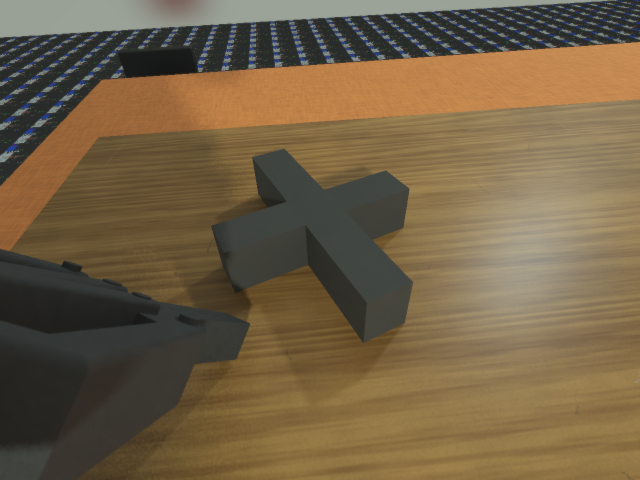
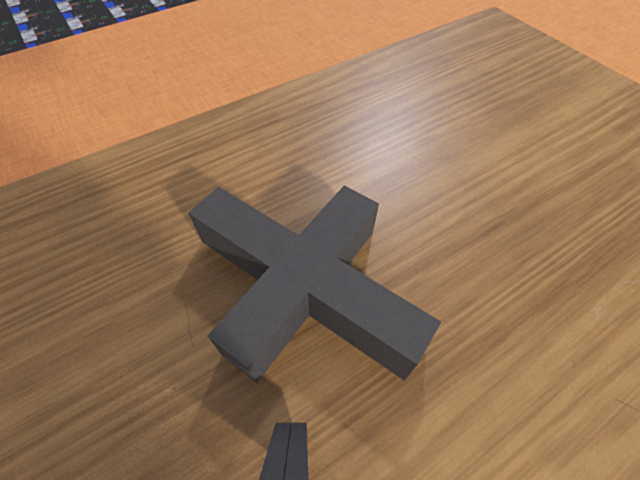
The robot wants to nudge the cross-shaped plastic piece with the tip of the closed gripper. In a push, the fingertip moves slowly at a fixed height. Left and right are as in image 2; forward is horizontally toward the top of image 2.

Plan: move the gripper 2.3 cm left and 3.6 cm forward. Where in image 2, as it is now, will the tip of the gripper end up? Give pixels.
(240, 345)

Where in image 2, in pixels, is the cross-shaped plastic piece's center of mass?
(304, 276)

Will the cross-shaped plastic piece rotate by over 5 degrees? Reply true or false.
true
